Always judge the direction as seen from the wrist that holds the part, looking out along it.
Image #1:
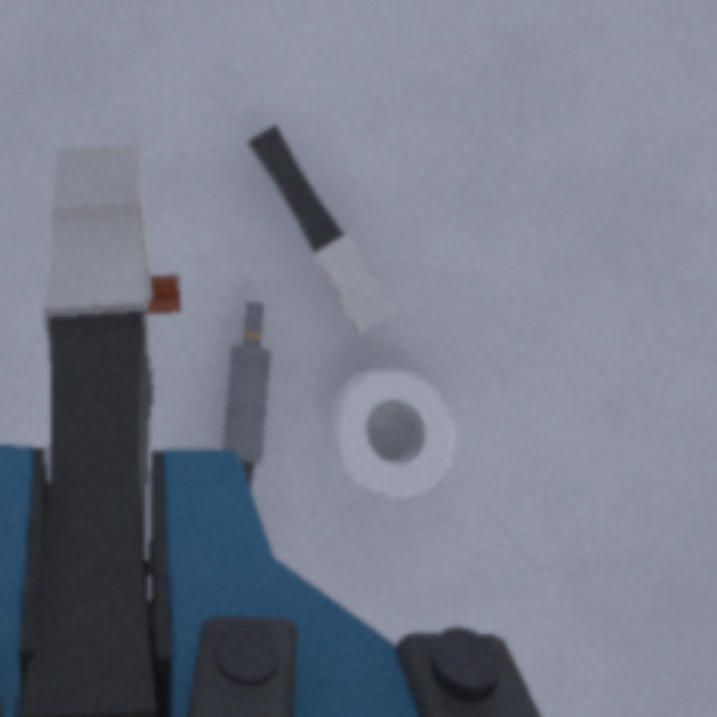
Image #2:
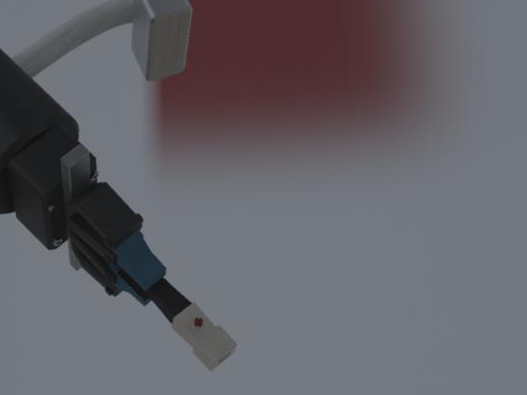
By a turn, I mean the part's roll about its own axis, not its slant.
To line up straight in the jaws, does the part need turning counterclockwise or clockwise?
Clockwise
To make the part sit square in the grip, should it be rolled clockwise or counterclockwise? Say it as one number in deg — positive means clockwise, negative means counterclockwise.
5
